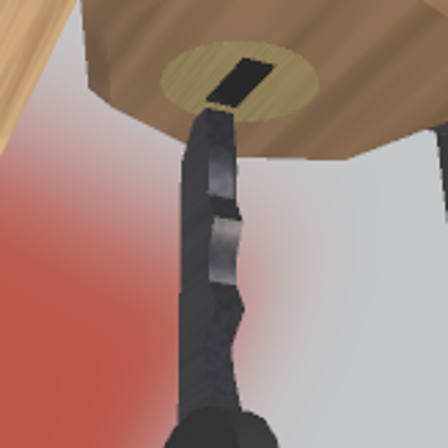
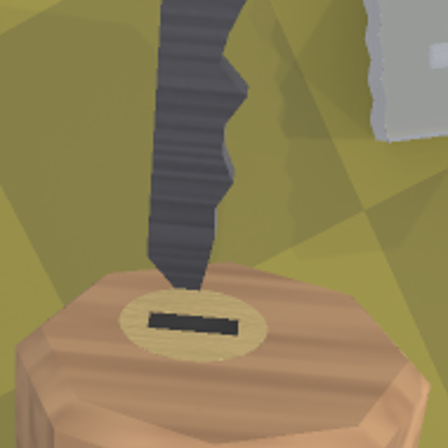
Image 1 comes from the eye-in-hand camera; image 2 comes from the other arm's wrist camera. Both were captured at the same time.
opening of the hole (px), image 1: (239, 83)
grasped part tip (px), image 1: (213, 115)
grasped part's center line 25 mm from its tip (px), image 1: (211, 394)
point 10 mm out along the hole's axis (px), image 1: (235, 190)
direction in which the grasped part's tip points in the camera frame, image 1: [0.02, -0.98, 0.20]
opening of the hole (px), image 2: (193, 323)
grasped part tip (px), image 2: (188, 282)
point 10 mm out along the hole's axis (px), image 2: (202, 223)
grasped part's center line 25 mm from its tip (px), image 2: (209, 9)
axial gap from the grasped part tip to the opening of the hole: 3.2 mm
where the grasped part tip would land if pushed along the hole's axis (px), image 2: (185, 313)
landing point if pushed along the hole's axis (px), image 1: (214, 82)

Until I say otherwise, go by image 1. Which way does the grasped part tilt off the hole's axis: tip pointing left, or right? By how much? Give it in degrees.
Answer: left, 2 deg

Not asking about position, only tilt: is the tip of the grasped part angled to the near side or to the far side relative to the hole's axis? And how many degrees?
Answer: near side, 1 deg

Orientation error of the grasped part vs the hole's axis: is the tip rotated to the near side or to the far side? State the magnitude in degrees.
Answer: near side, 1 deg

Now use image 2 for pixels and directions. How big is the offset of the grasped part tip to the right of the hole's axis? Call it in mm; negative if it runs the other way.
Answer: -0.8

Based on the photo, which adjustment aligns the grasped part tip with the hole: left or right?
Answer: right
